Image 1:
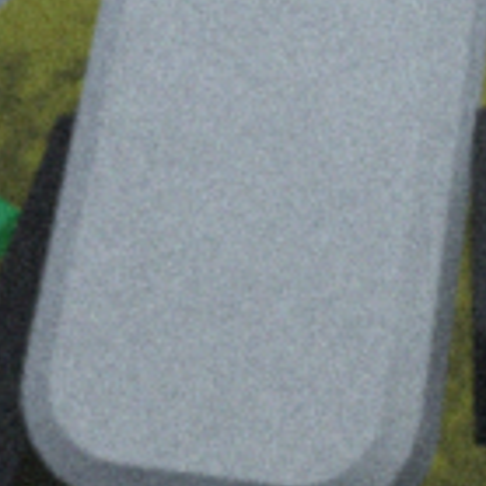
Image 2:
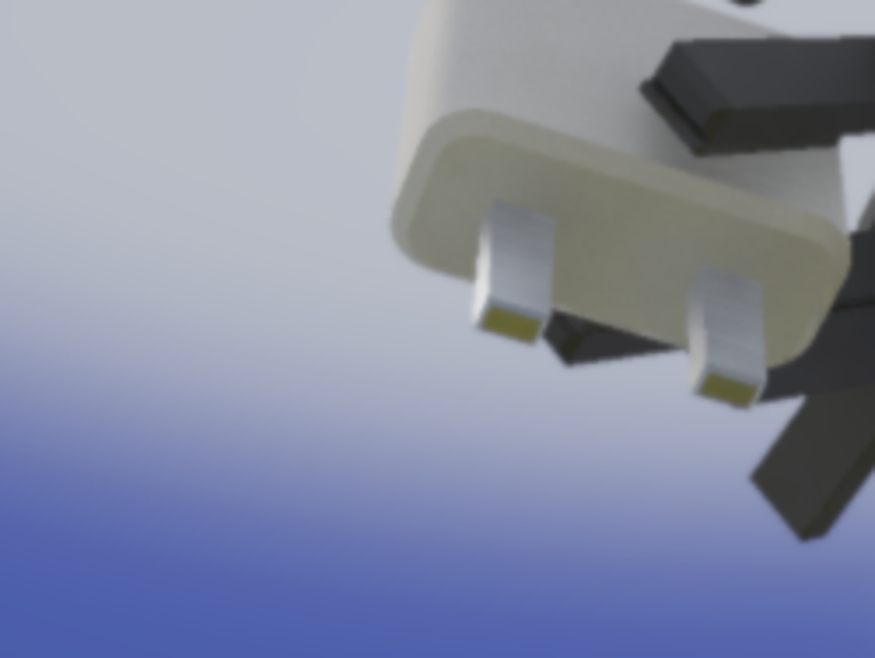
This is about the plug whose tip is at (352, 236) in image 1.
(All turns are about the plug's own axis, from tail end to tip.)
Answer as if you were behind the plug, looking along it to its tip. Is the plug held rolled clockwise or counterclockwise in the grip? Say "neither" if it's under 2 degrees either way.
Clockwise
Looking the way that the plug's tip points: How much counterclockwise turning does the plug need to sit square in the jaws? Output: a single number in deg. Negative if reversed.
+7
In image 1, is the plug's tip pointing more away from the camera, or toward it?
Away
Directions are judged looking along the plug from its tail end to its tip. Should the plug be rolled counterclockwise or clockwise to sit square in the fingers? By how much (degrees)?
Counterclockwise, 7 degrees
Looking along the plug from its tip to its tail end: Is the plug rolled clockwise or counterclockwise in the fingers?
Counterclockwise
